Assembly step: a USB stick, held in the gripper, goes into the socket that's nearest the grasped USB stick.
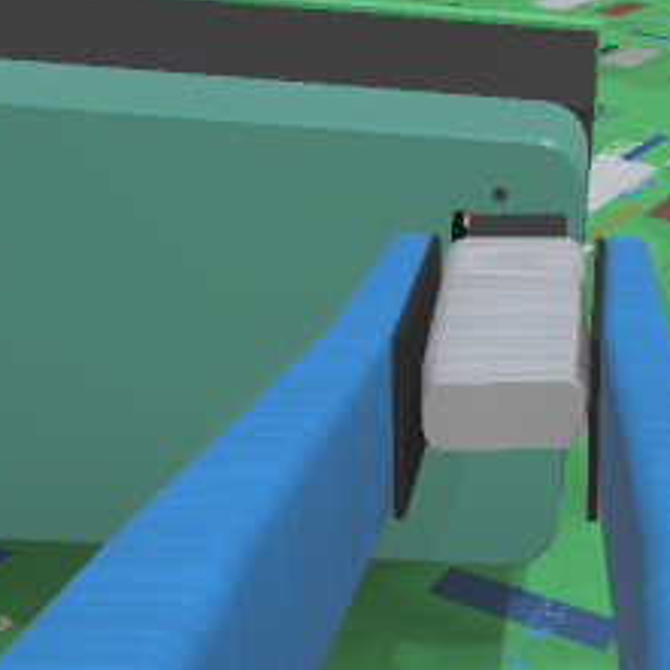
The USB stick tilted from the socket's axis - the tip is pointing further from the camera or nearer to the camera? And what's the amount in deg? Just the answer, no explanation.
1 degree further

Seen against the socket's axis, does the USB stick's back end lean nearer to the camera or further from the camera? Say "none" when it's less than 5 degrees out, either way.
none

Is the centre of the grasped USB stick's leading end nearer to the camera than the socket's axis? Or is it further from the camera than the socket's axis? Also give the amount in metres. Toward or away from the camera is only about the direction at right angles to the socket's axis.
0.0071 m nearer

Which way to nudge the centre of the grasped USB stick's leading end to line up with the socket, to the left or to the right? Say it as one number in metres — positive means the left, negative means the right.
0.0026

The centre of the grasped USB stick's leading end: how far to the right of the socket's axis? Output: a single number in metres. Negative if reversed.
0.0026

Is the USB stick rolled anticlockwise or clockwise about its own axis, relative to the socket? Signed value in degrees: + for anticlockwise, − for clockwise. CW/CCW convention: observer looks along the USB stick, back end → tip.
4

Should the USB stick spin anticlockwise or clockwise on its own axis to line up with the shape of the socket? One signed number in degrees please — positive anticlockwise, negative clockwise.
-4

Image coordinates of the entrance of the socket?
(497, 231)

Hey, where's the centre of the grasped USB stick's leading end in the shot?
(518, 231)

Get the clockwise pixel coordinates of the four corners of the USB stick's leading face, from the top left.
(469, 213), (566, 213), (566, 248), (469, 248)

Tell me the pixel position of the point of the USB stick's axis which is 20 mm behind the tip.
(513, 291)

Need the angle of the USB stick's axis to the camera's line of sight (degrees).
19

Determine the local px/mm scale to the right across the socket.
7.2

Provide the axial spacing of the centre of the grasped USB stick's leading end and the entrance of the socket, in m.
0.0180

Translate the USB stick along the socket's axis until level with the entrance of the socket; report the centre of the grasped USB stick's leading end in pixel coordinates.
(526, 186)
